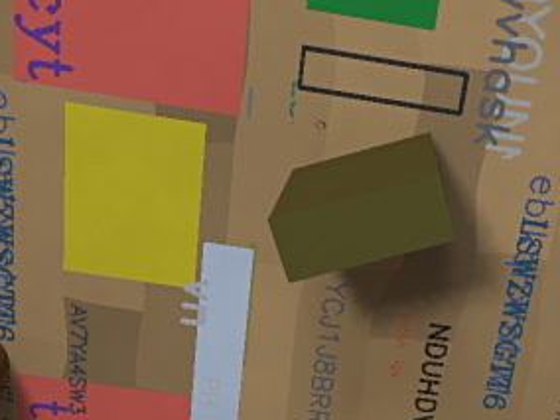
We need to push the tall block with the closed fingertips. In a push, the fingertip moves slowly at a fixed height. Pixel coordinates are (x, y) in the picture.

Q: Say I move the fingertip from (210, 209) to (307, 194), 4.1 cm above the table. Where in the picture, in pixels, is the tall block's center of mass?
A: (365, 200)

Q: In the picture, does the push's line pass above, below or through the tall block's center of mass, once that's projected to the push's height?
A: Above it

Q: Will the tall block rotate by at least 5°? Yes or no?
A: Yes
